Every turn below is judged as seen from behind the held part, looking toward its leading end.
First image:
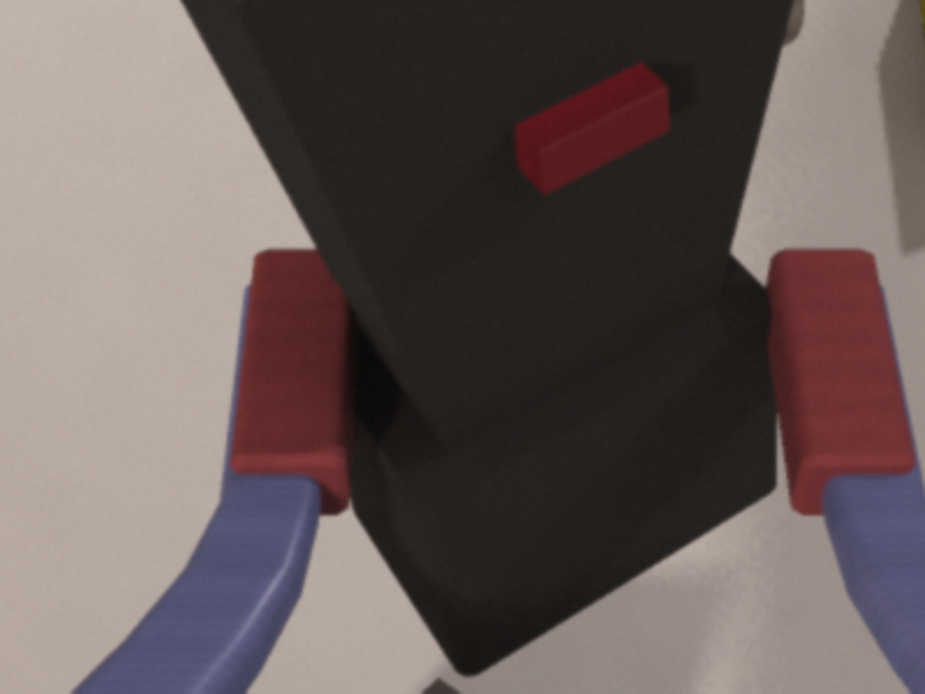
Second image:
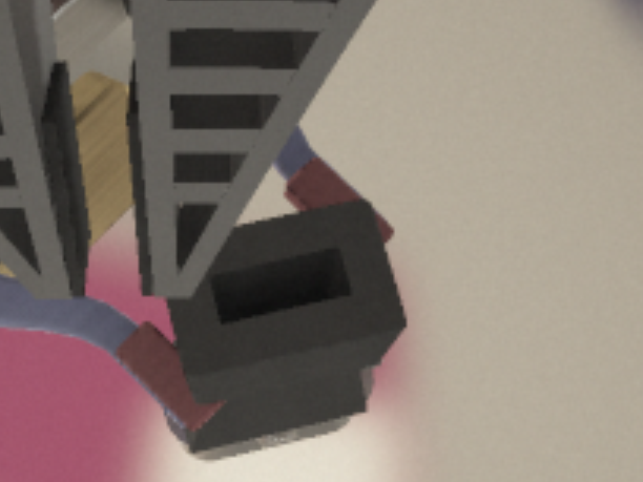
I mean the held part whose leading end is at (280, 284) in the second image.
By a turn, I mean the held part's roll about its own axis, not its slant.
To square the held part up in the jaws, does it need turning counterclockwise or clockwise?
clockwise
